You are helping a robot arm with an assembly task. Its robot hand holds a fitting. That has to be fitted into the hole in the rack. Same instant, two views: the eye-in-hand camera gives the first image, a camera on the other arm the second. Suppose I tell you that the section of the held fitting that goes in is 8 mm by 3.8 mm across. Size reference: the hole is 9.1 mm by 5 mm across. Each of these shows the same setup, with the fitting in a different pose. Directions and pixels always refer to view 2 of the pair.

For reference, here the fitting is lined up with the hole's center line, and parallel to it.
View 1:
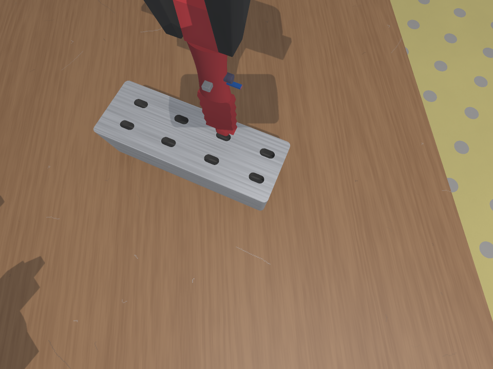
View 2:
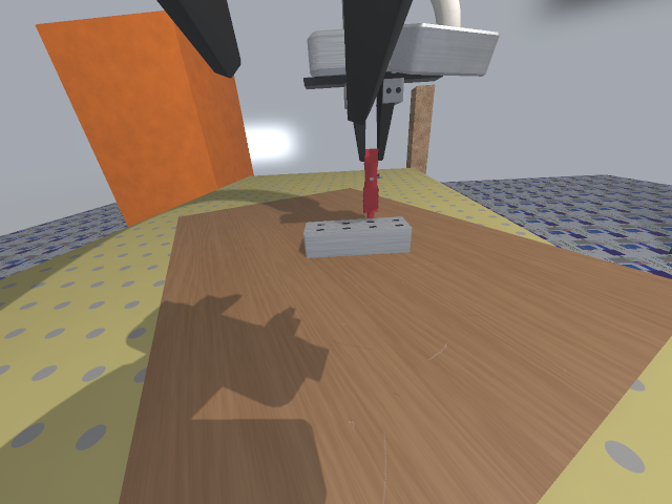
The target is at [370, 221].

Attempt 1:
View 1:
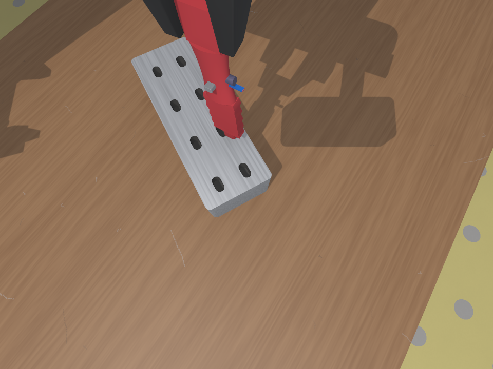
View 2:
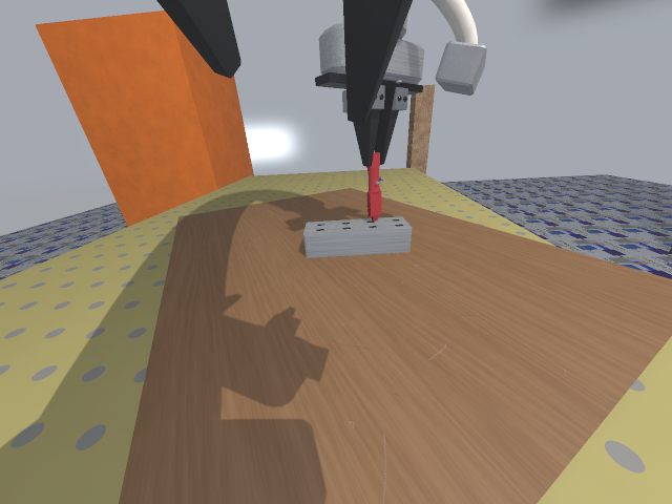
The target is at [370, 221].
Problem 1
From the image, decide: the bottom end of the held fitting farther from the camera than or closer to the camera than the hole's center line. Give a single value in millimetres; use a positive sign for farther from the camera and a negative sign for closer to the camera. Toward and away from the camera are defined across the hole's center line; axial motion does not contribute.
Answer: +4.1
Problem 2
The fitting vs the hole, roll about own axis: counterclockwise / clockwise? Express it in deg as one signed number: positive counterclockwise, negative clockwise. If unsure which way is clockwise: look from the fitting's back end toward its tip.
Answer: +30
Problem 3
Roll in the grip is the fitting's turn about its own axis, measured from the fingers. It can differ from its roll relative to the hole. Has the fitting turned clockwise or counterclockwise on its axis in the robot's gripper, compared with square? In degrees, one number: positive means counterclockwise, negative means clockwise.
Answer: -8
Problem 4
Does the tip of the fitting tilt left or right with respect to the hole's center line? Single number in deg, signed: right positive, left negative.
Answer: +2
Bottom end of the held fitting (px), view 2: [375, 220]
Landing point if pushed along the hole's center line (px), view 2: [375, 220]

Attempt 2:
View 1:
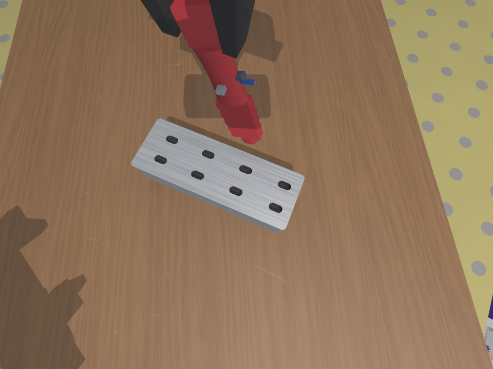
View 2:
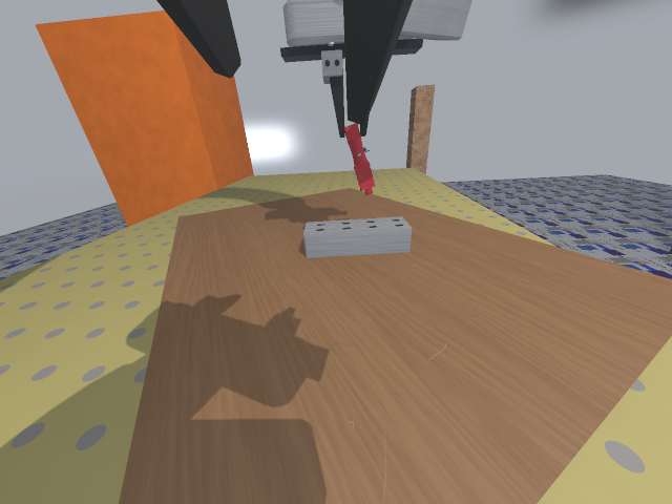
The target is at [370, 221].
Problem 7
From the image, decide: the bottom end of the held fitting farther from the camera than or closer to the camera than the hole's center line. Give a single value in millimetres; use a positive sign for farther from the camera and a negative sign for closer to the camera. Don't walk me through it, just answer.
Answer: +6.4
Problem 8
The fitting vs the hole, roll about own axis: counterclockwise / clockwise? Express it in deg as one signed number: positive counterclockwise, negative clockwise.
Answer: +5
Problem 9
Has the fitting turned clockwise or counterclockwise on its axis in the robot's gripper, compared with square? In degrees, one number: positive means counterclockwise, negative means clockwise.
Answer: +5
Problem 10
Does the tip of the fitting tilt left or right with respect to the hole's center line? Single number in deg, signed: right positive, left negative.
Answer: +16
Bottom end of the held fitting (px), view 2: [369, 194]
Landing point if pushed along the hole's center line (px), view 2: [369, 219]

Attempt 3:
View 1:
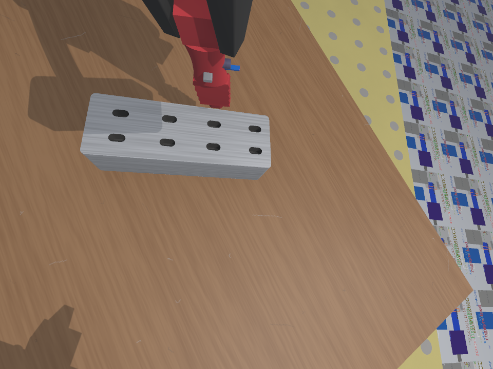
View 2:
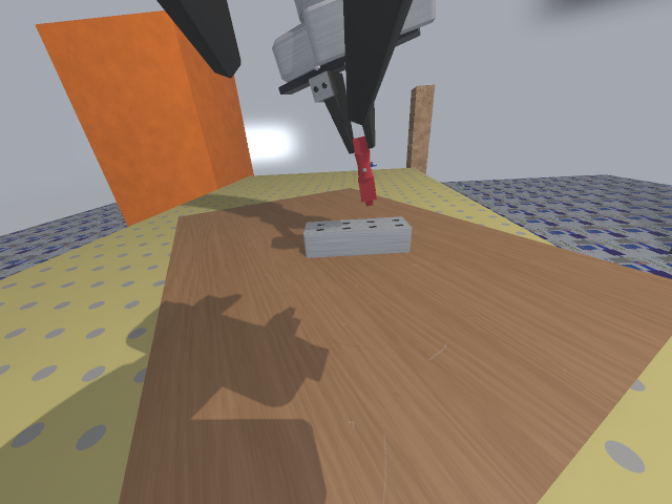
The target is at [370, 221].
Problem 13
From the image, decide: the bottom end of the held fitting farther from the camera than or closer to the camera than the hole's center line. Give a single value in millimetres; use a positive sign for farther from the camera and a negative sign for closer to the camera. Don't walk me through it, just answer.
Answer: +0.9
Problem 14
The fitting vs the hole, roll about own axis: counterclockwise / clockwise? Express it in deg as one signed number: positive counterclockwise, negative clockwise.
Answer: -3
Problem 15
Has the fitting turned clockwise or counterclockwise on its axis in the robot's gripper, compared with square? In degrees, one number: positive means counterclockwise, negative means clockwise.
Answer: +18
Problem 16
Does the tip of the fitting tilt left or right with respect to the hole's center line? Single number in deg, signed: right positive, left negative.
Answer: +7
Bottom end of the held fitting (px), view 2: [369, 205]
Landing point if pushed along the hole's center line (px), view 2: [369, 221]
